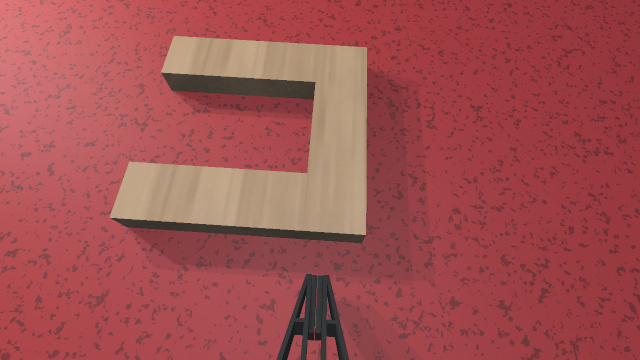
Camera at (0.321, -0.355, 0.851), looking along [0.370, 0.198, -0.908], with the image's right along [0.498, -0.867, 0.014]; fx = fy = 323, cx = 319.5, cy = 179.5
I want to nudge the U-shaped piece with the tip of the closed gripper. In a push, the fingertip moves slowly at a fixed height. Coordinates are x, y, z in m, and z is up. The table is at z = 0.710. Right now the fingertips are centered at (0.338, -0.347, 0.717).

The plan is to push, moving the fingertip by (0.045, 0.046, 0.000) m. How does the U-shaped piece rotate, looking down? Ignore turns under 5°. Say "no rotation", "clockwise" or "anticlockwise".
no rotation
